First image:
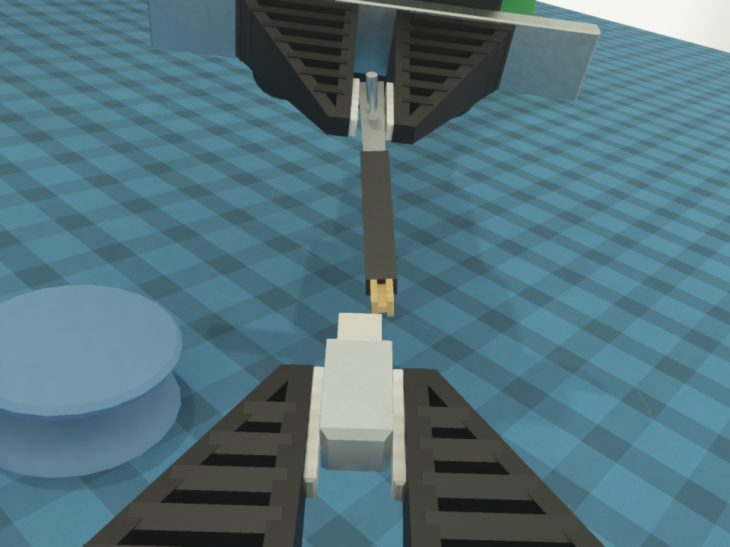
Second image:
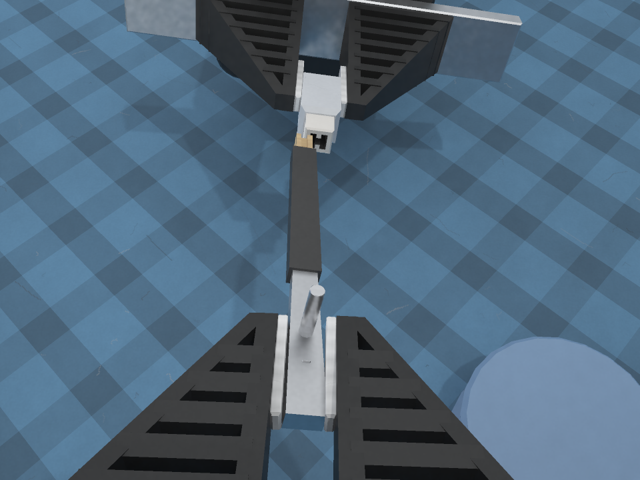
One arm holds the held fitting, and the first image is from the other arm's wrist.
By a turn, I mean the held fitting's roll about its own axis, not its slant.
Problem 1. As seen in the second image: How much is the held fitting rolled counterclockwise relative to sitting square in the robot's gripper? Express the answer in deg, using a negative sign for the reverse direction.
-9

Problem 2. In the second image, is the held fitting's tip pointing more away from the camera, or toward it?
Away
